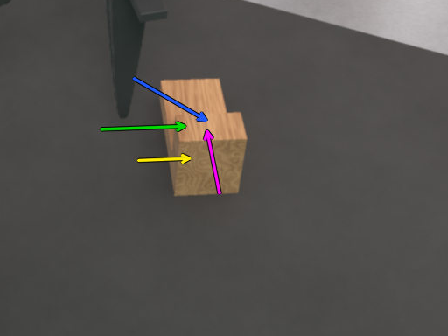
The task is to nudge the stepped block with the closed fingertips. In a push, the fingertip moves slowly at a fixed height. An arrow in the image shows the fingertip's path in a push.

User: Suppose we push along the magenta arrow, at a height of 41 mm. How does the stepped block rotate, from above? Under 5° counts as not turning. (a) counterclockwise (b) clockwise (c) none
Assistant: c
